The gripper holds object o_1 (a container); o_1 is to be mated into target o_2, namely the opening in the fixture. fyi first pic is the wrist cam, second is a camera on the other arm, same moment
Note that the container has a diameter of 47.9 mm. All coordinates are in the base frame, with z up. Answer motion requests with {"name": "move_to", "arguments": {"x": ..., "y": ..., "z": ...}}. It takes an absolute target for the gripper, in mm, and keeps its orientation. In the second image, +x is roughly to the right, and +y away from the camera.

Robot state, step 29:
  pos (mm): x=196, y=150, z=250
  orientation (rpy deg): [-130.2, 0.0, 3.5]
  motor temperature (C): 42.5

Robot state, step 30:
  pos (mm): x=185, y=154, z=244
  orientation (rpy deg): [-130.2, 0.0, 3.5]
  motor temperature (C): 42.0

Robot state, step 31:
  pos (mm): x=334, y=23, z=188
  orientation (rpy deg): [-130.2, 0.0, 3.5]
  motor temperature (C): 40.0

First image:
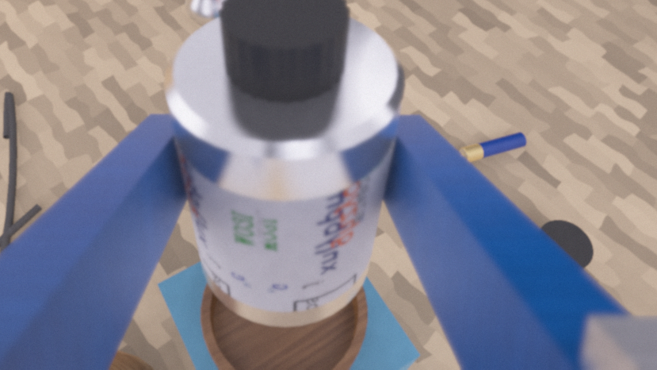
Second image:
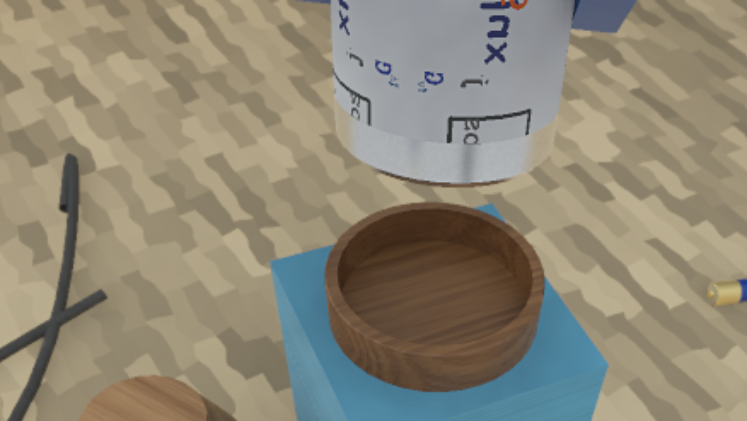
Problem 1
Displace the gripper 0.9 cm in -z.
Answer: {"name": "move_to", "arguments": {"x": 334, "y": 23, "z": 179}}
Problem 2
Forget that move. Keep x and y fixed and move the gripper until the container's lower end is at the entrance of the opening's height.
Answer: {"name": "move_to", "arguments": {"x": 334, "y": 23, "z": 155}}
